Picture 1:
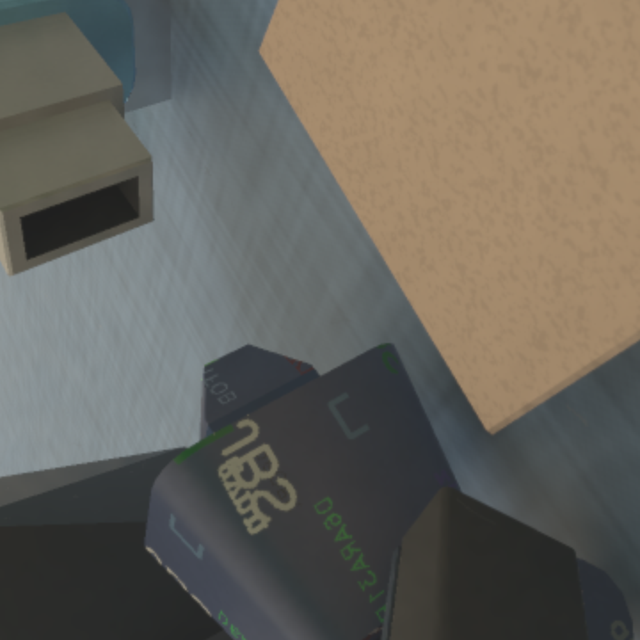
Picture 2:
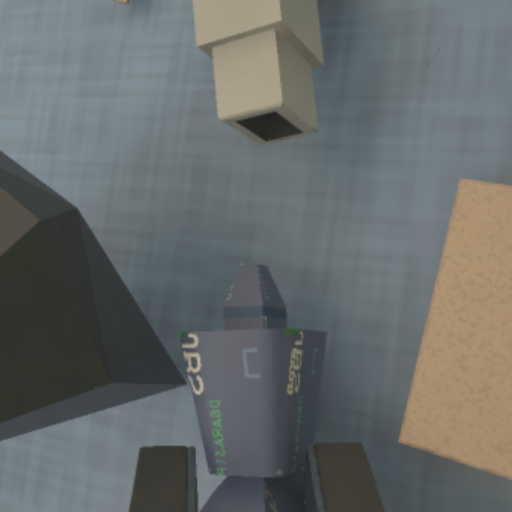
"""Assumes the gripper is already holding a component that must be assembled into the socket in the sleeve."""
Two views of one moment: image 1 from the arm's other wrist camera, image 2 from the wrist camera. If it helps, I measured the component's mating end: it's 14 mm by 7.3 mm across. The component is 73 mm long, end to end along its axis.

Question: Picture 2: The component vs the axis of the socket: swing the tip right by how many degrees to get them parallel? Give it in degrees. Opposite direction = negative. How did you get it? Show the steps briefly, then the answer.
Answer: Tip at (254, 265)
30 mm back along its center line: (260, 430)
If it were straight, that would be at (269, 430)
The difference has a component of 9.1 px left
At about 5.58 px/mm, that's 9.1 / 5.58 = 1.6 mm
Its back end leans asin(1.6 / 30) = 3° that way, so its tip points right
Final answer: -3

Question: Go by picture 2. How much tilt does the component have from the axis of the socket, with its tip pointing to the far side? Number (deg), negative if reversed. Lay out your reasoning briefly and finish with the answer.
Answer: If it were straight, the component would be seen about 81° from end-on
It's seen about 83° from end-on
Its back end leans 83 - 81 = 2° to the far side, so its tip points to the near side
Final answer: -2

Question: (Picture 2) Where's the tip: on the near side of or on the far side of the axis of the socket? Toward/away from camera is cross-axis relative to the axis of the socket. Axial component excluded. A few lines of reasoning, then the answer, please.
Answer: Picture 2: tip at (254, 265), socket at (270, 127)
Picture 1: tip at (225, 361), socket at (83, 217)
Let g be the gap along the axis, d the offset away from picture 2's camera, and s the offset to the right in picture 2
s ≈ -5.3 mm
In picture 2 it looks 25.0 mm out along the axis: 0.95 g + 0.32 d + 0.01 s = 25.0
In picture 1 it looks 4.4 mm across the axis (right is positive): 0.78 d + 0.62 s = 4.4
Solving: g = 23.1 mm, d = 9.9 mm
Final answer: far side

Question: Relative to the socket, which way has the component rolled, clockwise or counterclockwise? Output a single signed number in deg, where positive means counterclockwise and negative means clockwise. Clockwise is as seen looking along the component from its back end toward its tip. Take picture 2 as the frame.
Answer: -4

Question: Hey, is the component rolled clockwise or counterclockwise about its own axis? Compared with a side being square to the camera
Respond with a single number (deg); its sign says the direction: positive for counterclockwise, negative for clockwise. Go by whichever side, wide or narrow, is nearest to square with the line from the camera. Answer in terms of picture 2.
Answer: 19
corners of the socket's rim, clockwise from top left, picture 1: (19, 217), (138, 175), (140, 217), (26, 260)
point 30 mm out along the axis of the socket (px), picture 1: (197, 390)
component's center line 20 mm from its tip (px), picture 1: (313, 494)
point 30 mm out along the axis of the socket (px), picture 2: (287, 293)
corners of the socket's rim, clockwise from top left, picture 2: (234, 121), (275, 111), (304, 132), (266, 141)
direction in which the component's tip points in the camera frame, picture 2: [-0.02, -0.99, 0.16]
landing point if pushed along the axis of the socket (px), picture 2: (243, 147)
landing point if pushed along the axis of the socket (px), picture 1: (141, 241)

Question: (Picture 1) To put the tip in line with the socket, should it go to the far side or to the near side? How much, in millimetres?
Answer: near side, 10.4 mm

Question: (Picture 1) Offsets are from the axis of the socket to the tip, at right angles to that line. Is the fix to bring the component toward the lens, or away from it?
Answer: Toward the lens, 10.4 mm.
